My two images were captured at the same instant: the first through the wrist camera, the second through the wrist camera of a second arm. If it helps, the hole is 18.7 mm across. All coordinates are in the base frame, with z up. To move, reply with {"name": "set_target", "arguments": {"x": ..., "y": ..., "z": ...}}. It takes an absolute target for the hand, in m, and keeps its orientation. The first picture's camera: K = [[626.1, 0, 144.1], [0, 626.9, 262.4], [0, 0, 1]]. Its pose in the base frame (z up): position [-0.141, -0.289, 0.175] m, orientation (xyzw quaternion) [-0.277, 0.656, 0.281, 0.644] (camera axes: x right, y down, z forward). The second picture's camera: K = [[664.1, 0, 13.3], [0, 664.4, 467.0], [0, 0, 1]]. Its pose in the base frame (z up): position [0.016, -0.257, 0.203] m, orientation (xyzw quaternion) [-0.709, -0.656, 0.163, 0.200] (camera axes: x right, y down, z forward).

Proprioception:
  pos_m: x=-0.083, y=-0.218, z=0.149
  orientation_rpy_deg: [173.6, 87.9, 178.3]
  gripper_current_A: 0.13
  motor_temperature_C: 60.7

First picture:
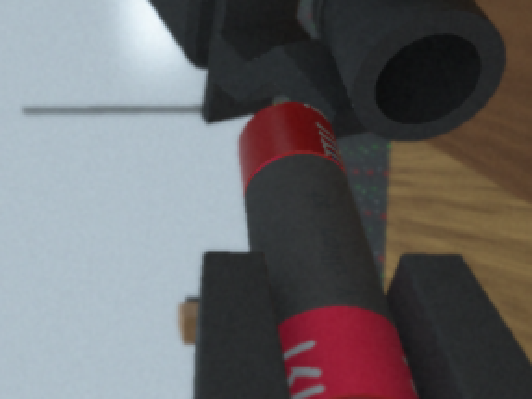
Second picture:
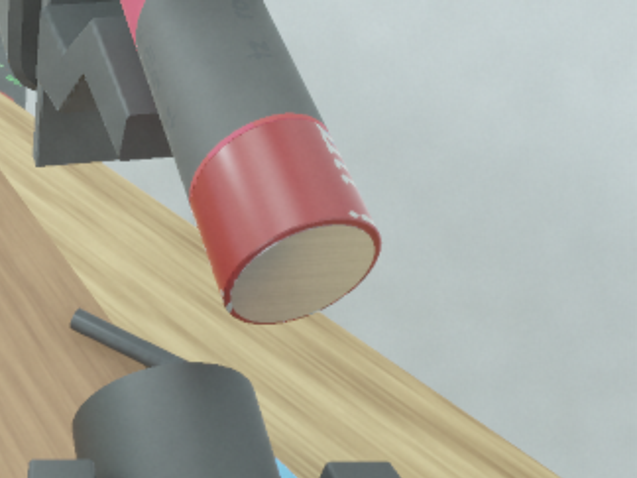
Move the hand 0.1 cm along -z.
{"name": "set_target", "arguments": {"x": -0.083, "y": -0.218, "z": 0.148}}
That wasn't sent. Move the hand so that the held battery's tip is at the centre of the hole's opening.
{"name": "set_target", "arguments": {"x": -0.081, "y": -0.230, "z": 0.124}}
